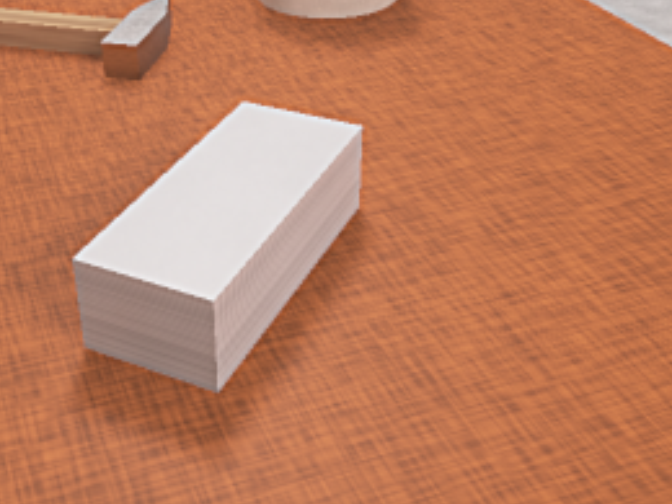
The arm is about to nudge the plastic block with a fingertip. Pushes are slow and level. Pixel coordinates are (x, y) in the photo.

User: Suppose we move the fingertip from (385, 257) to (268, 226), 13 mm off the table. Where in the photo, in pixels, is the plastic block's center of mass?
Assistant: (232, 229)

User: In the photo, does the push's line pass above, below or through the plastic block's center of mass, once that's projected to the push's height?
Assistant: Above it

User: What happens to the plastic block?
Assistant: It slides, and turns counterclockwise by about 15° (seen from above).
